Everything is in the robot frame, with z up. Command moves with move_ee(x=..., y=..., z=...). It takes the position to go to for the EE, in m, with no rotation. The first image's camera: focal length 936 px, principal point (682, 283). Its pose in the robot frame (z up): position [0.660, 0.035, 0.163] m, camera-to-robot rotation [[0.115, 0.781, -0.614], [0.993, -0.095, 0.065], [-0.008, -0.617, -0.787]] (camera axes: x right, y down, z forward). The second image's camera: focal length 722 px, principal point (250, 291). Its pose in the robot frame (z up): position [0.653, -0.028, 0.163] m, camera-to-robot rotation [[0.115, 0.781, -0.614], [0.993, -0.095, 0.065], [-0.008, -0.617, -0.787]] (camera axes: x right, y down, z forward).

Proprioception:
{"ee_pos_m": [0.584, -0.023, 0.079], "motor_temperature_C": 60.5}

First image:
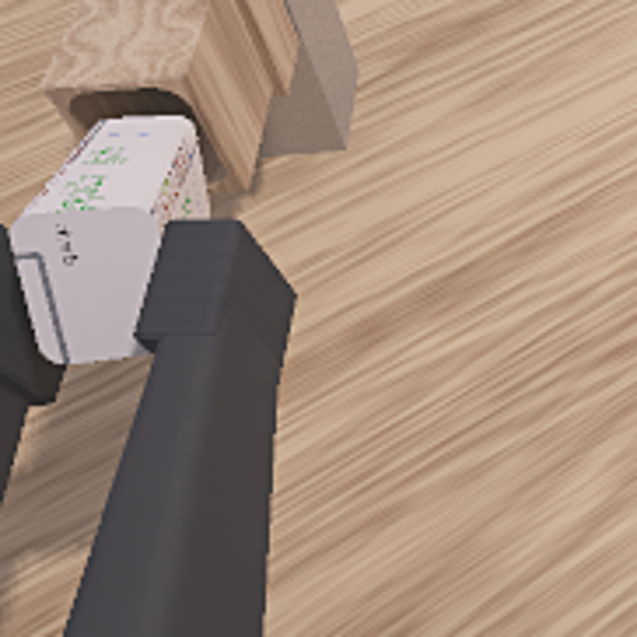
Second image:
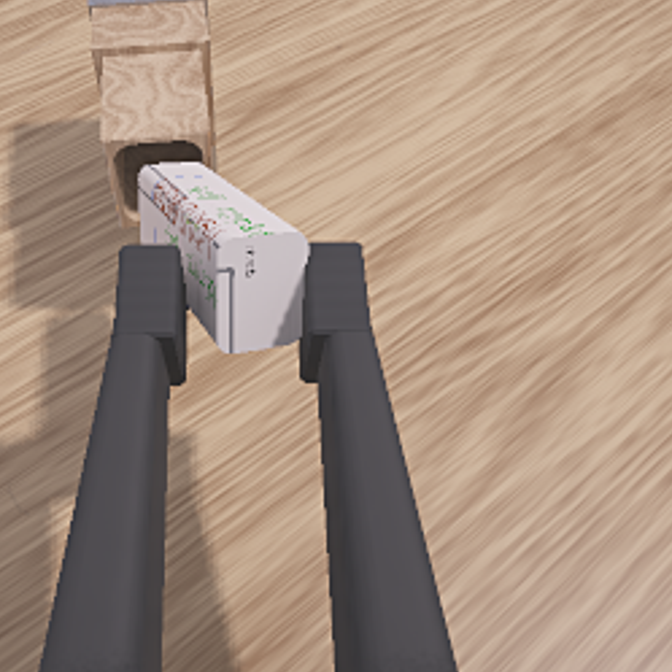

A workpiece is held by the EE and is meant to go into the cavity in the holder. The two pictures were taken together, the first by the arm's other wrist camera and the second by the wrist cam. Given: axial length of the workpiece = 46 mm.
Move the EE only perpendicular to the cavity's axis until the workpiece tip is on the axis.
move_ee(x=0.584, y=-0.025, z=0.079)
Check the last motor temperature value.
60.5 C
